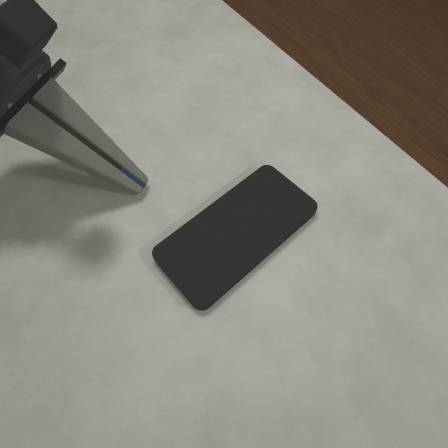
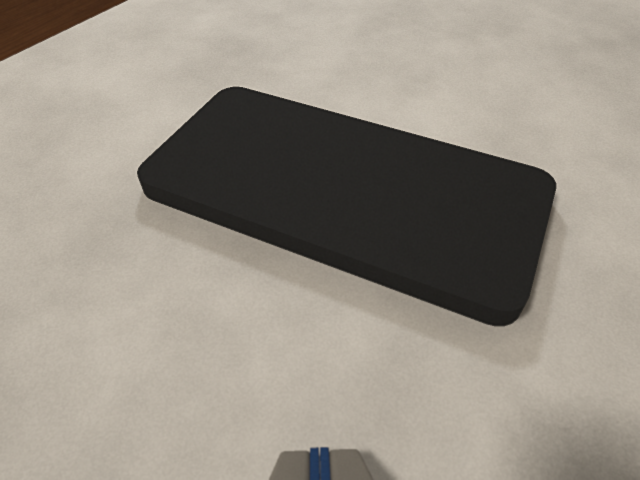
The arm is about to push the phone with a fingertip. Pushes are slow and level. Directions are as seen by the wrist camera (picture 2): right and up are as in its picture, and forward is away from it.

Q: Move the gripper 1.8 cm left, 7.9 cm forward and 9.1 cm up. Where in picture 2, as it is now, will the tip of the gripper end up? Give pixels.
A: [274, 143]

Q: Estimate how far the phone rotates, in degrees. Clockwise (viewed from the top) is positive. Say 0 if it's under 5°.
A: 31

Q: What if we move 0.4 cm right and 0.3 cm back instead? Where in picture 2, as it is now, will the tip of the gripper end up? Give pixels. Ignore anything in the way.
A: [337, 473]
